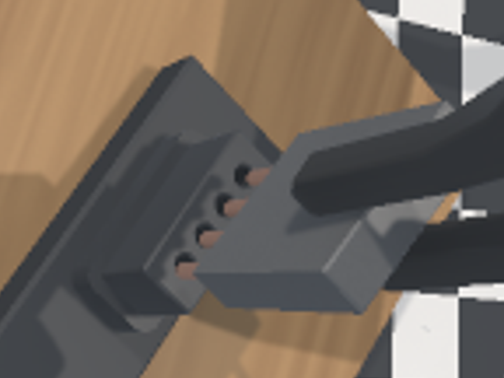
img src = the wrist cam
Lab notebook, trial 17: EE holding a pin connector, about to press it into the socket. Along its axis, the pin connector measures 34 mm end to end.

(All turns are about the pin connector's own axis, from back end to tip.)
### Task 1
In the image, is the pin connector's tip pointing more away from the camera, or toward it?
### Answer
away
